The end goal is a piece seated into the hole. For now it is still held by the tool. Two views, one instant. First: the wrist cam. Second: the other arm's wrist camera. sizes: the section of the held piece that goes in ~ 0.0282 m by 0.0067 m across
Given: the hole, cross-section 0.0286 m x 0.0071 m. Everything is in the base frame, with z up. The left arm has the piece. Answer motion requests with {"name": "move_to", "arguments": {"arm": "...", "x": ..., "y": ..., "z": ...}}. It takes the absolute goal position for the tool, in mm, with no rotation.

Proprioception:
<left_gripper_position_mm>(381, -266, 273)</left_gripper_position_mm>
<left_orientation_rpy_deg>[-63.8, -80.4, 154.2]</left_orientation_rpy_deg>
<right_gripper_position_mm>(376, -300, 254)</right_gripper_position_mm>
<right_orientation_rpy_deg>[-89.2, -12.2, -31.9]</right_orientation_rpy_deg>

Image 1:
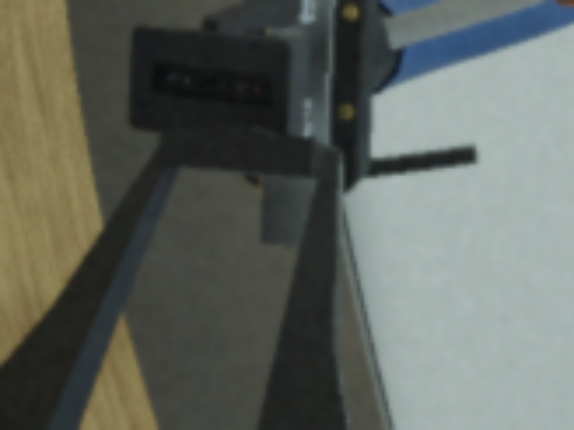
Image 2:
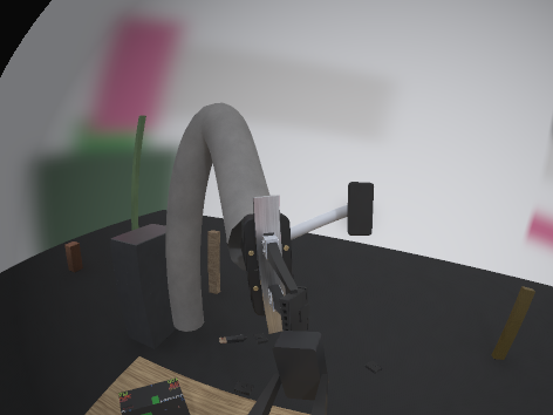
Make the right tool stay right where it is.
{"name": "move_to", "arguments": {"arm": "right", "x": 376, "y": -300, "z": 254}}
